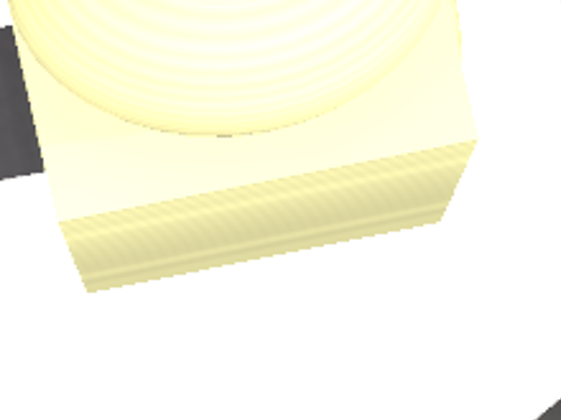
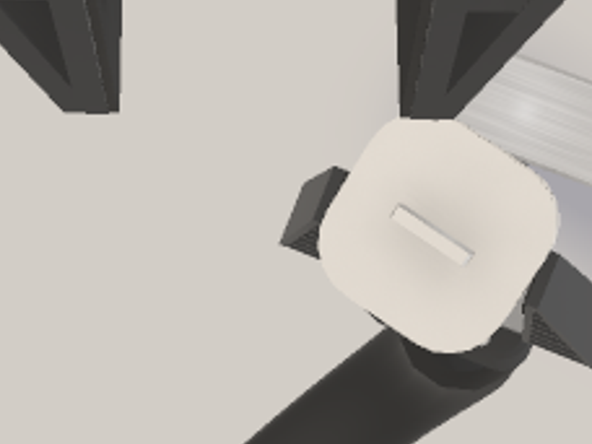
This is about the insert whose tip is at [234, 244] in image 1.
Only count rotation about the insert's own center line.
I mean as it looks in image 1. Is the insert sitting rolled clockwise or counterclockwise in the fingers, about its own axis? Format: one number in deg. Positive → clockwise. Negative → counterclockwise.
-12
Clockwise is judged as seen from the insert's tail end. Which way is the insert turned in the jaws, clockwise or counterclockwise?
Counterclockwise
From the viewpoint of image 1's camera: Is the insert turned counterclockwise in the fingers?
Yes
